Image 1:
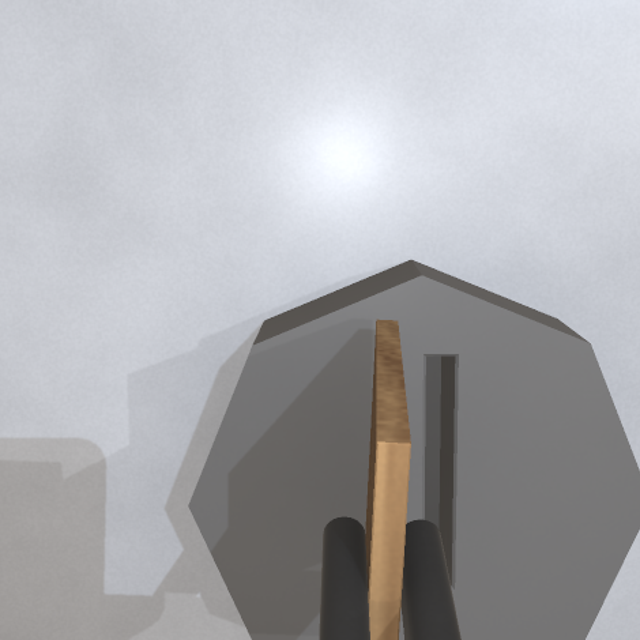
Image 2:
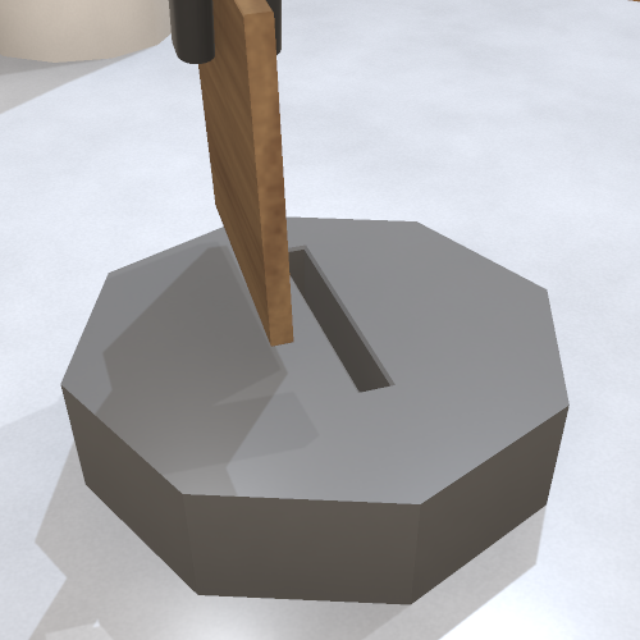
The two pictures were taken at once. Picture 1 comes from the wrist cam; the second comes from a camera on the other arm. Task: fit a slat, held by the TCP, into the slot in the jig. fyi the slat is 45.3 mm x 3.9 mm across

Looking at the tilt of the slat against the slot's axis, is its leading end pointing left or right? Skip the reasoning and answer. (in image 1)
Right
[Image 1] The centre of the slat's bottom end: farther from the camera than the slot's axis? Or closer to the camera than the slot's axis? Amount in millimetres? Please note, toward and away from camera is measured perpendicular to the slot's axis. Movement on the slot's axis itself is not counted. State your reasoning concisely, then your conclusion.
Image 1: leading end at (380, 438), slot at (439, 475)
Image 2: leading end at (251, 269), slot at (329, 311)
Let g be the gap along the axis, d the offset away from image 1's camera, and s the offset to the right in image 1
s ≈ -9.3 mm
In image 1 it looks -9.3 mm out along the axis: 0.41 g + 0.91 d + 0.07 s = -9.3
In image 2 it looks 7.6 mm out along the axis: 0.84 g - 0.47 d + 0.29 s = 7.6
Solving: g = 5.5 mm, d = -12.0 mm
Answer: Closer, 12.0 mm
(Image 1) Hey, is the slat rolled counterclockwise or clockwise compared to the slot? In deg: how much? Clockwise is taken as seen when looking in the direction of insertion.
Clockwise, 3 degrees
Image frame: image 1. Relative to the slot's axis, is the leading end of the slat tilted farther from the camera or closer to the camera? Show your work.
If it were straight, the slat would be seen about 21° from end-on
It's seen about 24° from end-on
Its rear end leans 24 - 21 = 3° farther from the camera, so its leading end points closer to the camera
Answer: Closer
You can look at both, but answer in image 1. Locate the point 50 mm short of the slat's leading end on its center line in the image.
(383, 605)
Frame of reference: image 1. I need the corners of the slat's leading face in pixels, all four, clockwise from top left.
(376, 319), (398, 320), (385, 549), (364, 548)
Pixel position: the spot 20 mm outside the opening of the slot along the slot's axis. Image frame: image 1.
(454, 522)
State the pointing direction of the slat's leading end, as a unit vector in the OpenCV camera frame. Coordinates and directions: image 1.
[0.04, -0.20, 0.98]
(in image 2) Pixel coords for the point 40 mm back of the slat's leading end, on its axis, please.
(229, 45)
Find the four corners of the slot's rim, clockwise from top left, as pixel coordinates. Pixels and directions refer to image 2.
(277, 251), (304, 246), (391, 383), (359, 390)
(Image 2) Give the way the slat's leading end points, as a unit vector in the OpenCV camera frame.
[0.00, 0.67, 0.75]
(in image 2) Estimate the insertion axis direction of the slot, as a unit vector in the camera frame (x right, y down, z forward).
[-0.02, 0.72, 0.70]
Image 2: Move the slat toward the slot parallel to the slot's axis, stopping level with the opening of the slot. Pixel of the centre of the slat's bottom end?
(253, 295)
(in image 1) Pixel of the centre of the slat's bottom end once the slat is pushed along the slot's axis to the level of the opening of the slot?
(379, 427)
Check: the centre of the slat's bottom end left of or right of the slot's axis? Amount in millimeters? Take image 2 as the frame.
Left, 13.9 mm
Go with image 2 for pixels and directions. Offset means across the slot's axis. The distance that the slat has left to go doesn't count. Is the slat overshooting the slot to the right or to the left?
left
